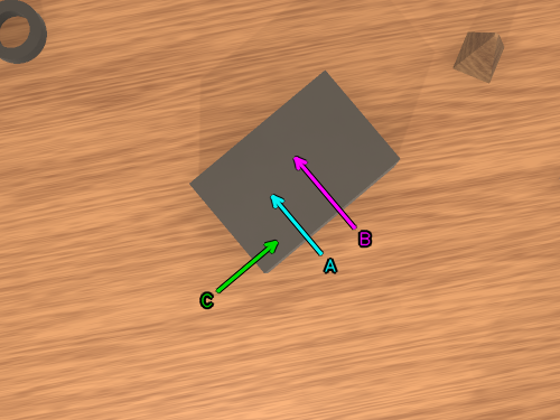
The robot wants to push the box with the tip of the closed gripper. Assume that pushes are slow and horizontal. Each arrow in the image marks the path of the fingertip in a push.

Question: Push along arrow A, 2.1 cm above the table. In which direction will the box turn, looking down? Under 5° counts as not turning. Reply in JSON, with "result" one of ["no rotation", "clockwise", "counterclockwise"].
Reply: {"result": "clockwise"}
